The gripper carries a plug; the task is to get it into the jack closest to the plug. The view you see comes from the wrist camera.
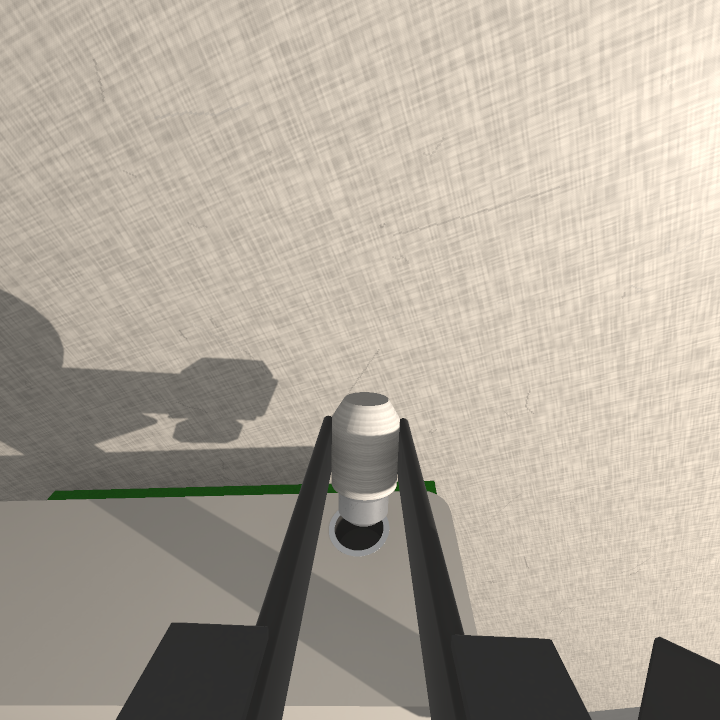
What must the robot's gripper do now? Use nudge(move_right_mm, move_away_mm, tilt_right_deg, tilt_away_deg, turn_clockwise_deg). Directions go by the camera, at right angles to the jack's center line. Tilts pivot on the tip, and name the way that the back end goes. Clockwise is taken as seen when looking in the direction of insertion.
nudge(-1.9, 1.5, -6, -18, 0)
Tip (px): x=362, y=515
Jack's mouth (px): x=359, y=527
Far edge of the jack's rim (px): x=357, y=506
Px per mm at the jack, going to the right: 2.6
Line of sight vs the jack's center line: 35 degrees
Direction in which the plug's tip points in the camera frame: [-0.02, 0.98, 0.21]
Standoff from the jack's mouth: 9 mm
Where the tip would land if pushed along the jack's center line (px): x=364, y=530
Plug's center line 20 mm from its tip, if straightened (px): x=359, y=478
